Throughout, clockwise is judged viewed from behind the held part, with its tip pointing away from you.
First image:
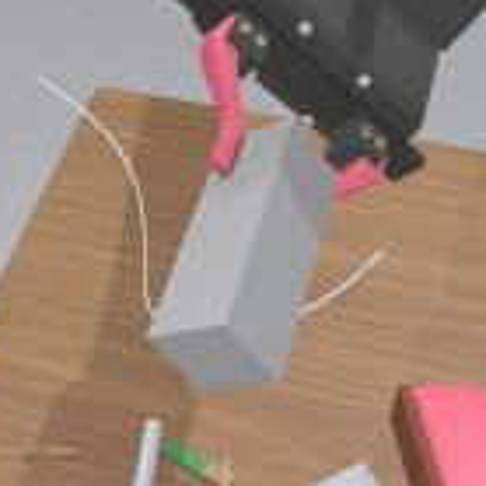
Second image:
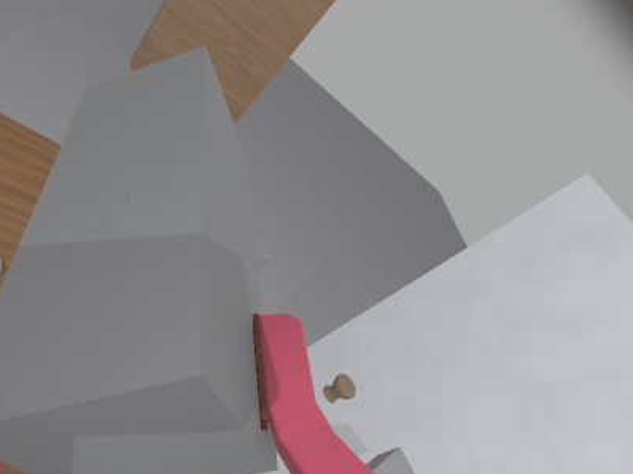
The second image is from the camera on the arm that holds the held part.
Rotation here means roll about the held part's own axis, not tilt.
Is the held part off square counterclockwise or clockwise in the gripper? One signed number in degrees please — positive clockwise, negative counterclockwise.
-17
